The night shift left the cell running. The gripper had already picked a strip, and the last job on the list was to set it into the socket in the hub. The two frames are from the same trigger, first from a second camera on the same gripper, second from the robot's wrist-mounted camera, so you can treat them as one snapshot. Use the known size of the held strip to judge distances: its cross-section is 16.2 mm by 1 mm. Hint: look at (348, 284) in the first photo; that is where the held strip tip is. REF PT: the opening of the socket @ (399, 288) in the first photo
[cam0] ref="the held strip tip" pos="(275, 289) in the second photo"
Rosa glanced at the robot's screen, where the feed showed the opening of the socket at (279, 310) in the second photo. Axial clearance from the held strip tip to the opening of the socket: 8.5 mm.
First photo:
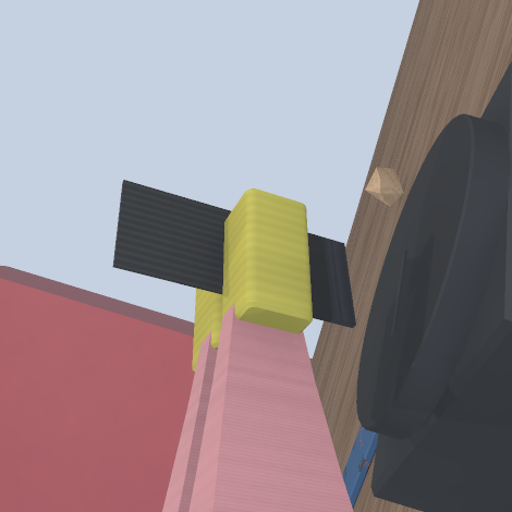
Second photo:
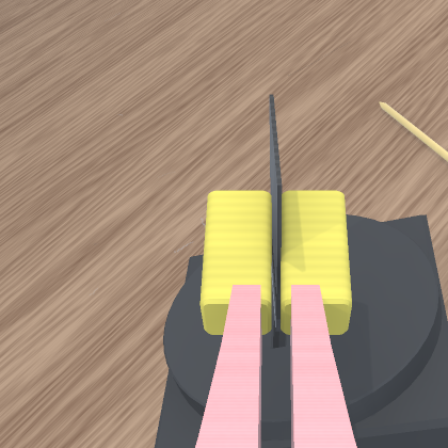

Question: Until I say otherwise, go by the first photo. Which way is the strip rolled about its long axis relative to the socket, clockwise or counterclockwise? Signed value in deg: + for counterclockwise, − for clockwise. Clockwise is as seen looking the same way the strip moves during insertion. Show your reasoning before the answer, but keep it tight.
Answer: Across its tip, its midline runs from (343, 245) to (354, 326)
Matched to the socket, that would run from (344, 243) to (352, 328)
So it's rolled about 4° counterclockwise
=> 4

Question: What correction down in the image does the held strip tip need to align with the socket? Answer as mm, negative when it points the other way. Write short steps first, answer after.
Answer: Tip at (348, 284), socket at (399, 288)
Gap along the axis ≈ 8.5 mm
Pushed straight in, it lands at (400, 299)
Its miss has a component of 10.7 px down in the image
Scale that way ≈ 6.28 px/mm
Offset = 10.7 / 6.28 = 1.7 mm
=> -1.7

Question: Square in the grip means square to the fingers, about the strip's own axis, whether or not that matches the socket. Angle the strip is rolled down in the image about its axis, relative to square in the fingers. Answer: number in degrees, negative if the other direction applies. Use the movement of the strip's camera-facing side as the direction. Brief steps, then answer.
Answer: Across its tip, its midline runs from (343, 245) to (354, 326)
Square in the fingers, that would run from (344, 243) to (352, 328)
So it's rolled about 4° up in the image
=> -4

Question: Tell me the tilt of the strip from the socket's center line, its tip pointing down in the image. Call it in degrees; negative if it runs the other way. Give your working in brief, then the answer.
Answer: Tip at (348, 284)
30 mm back along its center line: (167, 234)
If it were straight, that would be at (166, 228)
The difference has a component of 4.3 px down in the image
At about 6.64 px/mm, that's 4.3 / 6.64 = 0.6 mm
Its rear end leans asin(0.6 / 30) = 1° that way, so its tip points up in the image
=> -1

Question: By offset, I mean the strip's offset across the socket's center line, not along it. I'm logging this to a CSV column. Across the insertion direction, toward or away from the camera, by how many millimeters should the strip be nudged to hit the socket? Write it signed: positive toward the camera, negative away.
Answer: -3.5

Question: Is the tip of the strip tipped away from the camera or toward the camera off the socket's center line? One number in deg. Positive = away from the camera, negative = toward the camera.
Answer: 21
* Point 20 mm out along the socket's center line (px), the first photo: (281, 252)
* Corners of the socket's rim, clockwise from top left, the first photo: (407, 245), (395, 327), (391, 335), (403, 253)
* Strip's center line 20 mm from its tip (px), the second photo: (275, 218)
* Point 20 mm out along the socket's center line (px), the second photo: (249, 227)
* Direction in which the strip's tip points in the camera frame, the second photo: [0.00, 0.58, 0.81]
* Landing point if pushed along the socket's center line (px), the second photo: (287, 323)
